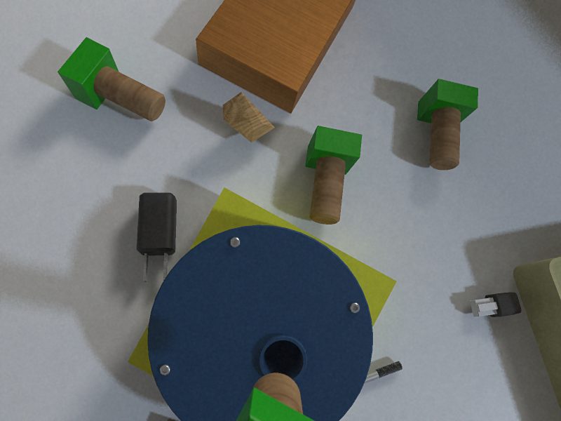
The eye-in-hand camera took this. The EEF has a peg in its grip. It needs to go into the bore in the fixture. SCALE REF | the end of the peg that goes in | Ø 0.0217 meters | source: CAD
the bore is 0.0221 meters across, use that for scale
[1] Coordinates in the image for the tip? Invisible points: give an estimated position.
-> [275, 396]

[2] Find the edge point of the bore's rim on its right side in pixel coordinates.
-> [303, 360]

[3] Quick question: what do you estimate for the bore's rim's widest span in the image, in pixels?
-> 41 px

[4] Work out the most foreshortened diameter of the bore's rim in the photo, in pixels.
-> 40 px

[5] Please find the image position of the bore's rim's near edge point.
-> [282, 340]

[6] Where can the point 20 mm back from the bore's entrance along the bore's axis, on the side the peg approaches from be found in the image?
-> [283, 374]

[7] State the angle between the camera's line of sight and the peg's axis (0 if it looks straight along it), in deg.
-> 23°

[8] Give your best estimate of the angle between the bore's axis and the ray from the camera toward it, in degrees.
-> 19°

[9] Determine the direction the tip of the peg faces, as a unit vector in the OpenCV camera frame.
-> [-0.01, 0.04, 1.00]

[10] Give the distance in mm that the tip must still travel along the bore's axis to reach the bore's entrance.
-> 40.7 mm

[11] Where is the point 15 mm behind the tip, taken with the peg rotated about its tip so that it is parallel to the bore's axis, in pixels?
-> [275, 413]

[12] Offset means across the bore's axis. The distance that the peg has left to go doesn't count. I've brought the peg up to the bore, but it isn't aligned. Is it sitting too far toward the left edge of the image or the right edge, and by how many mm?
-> The left edge, 3.9 mm

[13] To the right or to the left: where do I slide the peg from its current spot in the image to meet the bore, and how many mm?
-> To the right, 3.9 mm

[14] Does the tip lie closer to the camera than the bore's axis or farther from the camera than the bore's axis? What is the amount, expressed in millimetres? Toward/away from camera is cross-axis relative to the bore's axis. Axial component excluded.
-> farther, 1.5 mm

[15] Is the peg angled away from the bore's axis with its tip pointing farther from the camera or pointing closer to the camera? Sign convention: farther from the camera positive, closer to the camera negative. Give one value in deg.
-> 0
